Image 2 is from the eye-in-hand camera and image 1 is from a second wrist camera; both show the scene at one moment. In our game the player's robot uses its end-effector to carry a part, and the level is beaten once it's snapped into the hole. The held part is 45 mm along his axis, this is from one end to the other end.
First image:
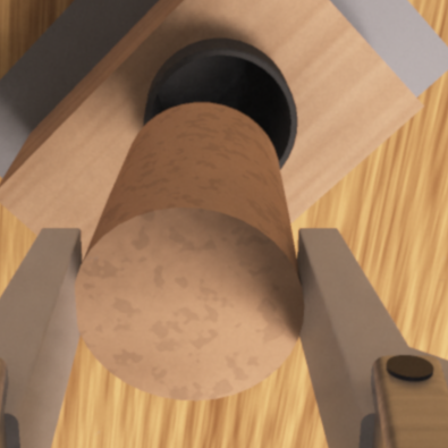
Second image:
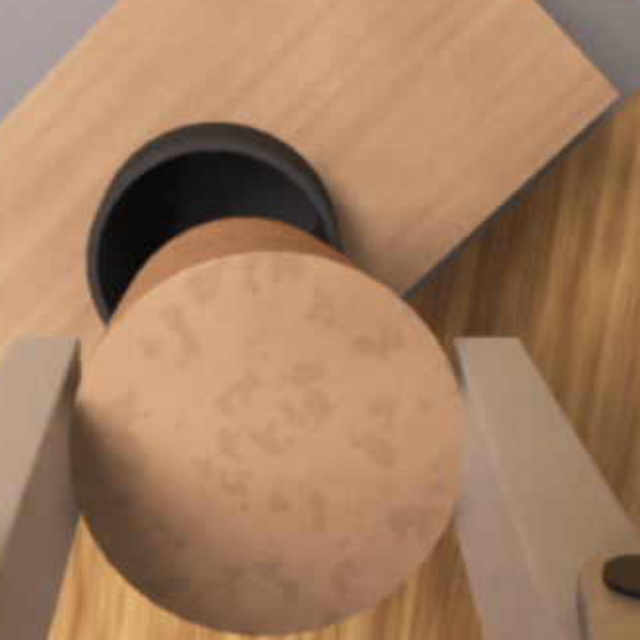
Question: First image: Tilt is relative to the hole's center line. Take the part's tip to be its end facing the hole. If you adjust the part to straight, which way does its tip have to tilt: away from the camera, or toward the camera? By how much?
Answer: Away from the camera, 7 degrees
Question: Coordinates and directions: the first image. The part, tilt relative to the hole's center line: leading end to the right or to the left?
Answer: right
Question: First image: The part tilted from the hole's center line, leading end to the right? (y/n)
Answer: yes
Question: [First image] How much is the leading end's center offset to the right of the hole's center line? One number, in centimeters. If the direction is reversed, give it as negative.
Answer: -0.46
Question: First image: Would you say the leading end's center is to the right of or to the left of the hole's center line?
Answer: left
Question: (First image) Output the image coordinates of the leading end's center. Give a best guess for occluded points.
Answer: (202, 175)
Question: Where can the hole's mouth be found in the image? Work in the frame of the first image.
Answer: (220, 126)
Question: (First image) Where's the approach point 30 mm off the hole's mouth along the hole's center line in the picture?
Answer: (225, 167)
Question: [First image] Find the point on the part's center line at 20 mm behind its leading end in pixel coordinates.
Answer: (196, 226)
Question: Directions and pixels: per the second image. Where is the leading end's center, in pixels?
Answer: (245, 345)
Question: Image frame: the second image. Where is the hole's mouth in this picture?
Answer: (214, 266)
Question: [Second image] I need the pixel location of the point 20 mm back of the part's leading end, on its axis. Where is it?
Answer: (253, 384)
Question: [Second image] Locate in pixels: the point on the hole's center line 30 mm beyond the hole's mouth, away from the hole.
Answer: (206, 334)
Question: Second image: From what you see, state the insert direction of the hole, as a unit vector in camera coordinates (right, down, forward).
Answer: [0.00, -0.33, 0.94]
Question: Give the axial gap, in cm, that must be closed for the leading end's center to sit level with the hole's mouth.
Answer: 3.47 cm
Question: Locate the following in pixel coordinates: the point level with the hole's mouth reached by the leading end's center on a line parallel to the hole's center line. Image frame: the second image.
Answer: (248, 265)
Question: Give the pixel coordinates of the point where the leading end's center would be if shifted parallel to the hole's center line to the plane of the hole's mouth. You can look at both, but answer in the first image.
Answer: (200, 126)
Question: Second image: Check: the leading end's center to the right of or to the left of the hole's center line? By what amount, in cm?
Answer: 0.45 cm right
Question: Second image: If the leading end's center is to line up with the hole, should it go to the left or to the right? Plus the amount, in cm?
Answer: 0.45 cm left
